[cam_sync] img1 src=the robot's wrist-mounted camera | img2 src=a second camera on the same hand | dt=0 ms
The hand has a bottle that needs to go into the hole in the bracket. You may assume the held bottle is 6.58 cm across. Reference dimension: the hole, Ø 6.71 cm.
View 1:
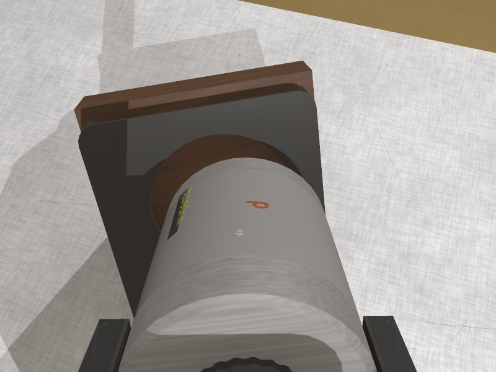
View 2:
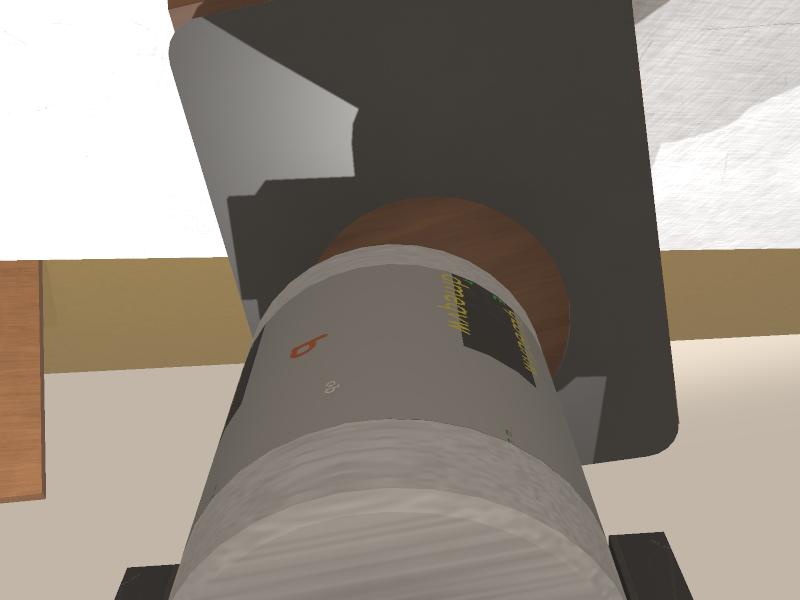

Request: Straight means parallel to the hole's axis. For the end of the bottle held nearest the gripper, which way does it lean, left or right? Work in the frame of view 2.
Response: right

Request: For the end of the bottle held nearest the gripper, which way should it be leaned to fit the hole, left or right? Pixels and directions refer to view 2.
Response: left

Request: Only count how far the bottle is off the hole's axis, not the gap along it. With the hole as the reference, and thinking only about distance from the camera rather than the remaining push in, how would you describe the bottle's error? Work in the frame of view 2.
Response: Further from the camera than the target

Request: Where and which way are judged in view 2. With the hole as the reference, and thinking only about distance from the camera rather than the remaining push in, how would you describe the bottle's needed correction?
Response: Closer to the camera

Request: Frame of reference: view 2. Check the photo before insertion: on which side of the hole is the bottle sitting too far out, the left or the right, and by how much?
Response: The left, 7.6 mm

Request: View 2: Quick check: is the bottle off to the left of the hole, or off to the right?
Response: It's off to the left.
